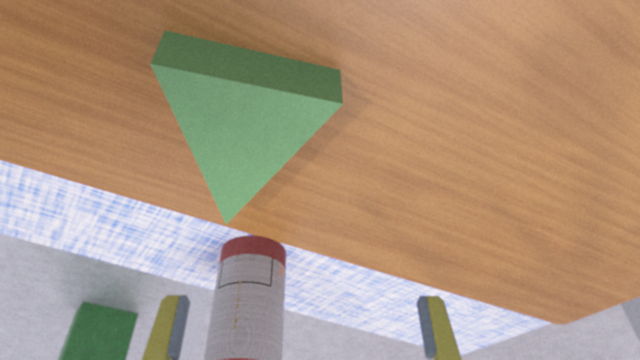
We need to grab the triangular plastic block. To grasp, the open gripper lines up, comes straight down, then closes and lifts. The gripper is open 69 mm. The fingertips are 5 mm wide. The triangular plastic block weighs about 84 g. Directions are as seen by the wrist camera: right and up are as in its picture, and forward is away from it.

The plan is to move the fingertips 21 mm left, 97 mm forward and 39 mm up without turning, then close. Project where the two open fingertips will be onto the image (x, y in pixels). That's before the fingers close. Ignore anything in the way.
(207, 174) and (336, 175)

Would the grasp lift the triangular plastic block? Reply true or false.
true
